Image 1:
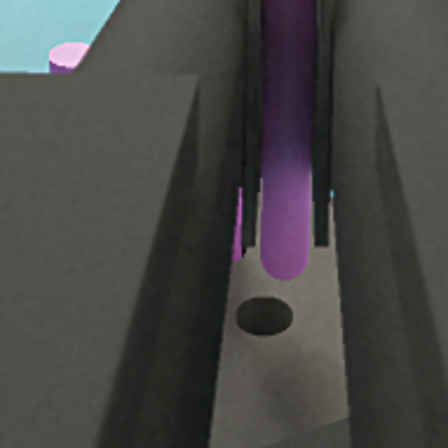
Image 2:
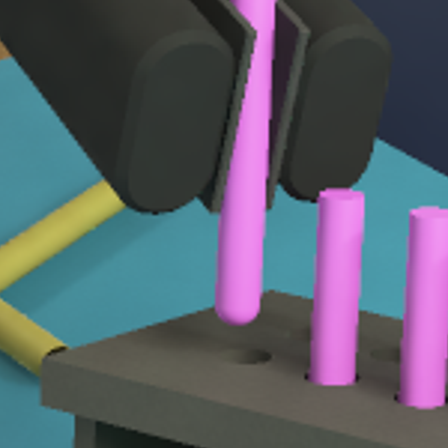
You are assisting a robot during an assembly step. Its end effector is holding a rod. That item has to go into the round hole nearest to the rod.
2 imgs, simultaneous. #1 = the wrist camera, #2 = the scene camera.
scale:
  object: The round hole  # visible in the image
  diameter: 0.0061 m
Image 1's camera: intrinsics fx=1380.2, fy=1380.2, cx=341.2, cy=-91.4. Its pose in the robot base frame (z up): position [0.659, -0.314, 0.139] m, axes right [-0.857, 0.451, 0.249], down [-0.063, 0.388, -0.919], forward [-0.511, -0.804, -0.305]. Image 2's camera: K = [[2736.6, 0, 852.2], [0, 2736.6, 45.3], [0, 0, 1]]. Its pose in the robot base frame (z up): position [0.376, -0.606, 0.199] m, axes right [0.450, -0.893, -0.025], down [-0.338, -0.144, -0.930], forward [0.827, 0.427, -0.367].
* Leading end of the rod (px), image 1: [284, 274]
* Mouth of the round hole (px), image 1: [264, 315]
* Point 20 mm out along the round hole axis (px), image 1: [267, 155]
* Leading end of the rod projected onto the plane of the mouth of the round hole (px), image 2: [234, 361]
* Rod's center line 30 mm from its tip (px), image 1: [289, 21]

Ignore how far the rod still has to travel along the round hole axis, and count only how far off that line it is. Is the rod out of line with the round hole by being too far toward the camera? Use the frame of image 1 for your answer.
No

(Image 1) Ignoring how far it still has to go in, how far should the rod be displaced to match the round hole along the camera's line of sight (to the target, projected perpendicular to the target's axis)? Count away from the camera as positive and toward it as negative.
-1.4 mm
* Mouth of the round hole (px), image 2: [245, 356]
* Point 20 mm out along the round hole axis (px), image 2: [253, 184]
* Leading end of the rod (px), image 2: [236, 324]
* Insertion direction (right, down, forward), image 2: [-0.08, 0.98, 0.16]
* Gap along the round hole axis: 4.3 mm
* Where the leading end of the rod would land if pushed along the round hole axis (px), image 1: [283, 307]
